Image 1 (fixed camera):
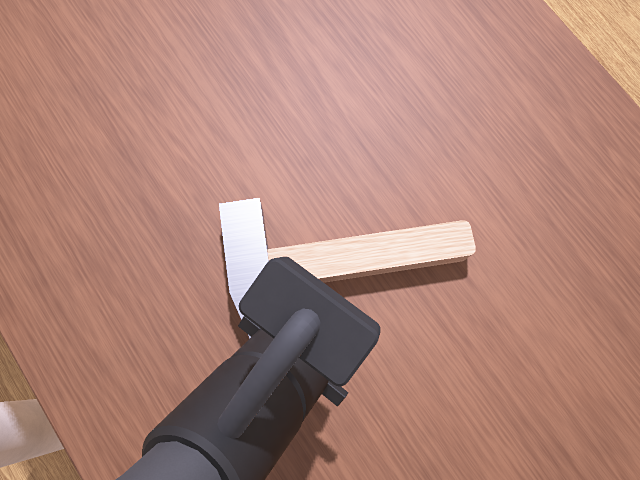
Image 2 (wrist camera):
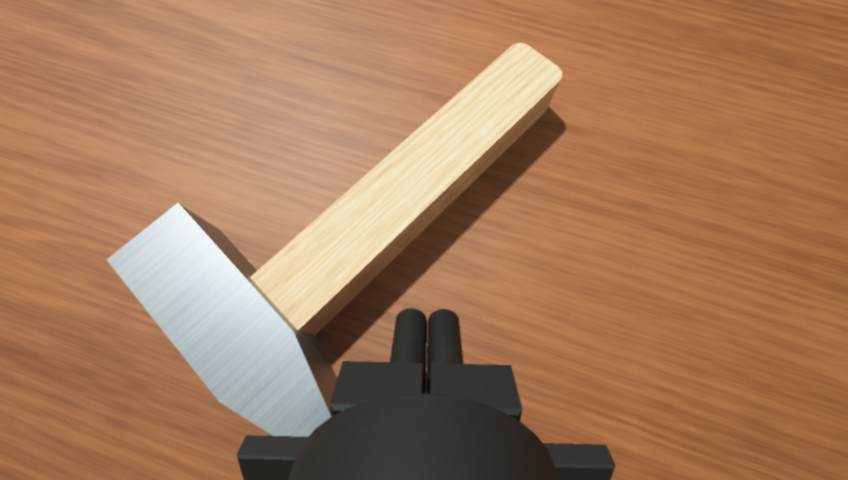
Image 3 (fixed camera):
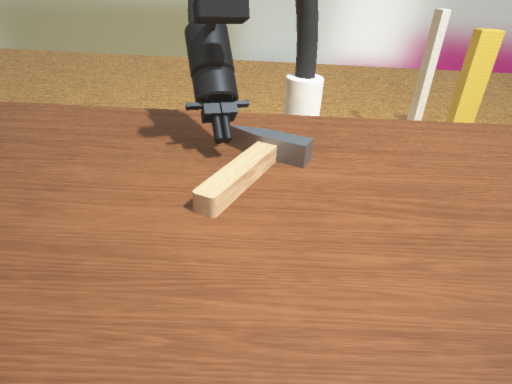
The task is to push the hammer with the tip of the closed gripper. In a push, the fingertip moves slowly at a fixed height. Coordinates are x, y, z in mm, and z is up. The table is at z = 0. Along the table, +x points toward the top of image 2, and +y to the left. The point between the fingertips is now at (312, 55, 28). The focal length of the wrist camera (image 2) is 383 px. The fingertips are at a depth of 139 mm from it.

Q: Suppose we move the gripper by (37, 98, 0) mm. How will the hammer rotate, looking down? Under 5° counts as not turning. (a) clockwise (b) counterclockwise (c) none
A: b
